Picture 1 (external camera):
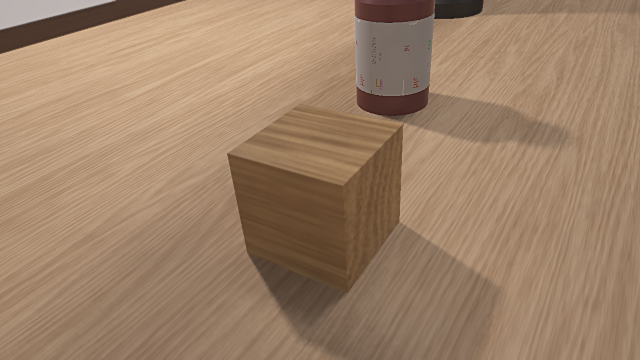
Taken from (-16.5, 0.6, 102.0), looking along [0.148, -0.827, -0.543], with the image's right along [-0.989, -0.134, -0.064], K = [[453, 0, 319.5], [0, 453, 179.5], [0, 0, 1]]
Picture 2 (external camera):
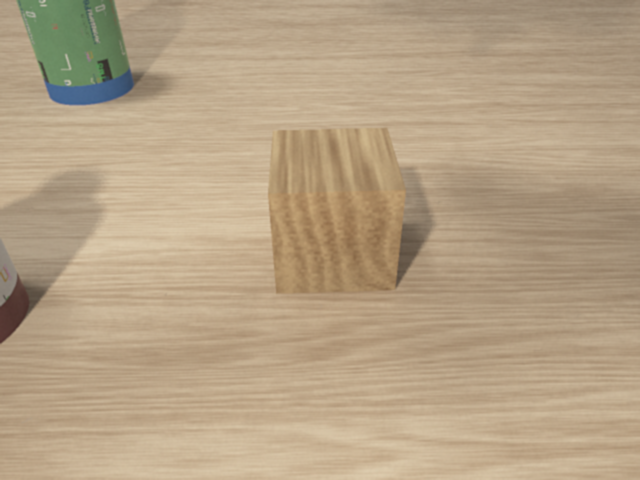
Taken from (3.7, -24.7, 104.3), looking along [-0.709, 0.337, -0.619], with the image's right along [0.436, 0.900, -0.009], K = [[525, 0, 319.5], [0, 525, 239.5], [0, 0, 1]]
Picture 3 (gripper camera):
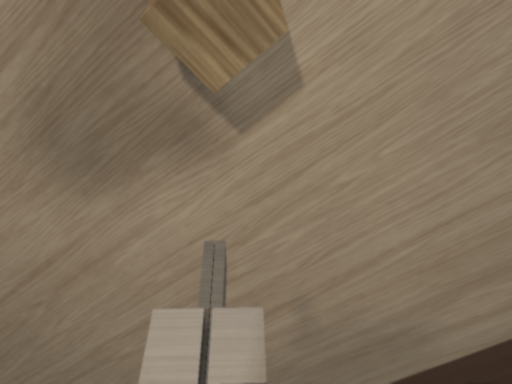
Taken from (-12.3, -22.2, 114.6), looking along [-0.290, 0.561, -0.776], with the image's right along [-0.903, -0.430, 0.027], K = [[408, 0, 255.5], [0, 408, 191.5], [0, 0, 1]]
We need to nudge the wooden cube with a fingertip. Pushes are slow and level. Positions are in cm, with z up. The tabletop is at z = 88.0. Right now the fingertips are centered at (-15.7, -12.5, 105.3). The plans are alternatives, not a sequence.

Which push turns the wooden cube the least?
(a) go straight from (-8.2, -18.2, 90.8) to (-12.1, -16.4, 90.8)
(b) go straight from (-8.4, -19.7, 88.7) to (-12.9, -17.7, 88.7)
(a)

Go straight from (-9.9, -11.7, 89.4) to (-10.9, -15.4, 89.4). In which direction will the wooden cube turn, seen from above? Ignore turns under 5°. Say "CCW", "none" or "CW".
CW

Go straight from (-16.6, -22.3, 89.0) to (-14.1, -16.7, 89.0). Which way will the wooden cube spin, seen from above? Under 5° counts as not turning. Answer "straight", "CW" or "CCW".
straight

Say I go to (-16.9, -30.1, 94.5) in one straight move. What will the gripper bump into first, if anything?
The bottle

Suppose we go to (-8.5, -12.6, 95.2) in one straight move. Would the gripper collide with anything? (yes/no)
no
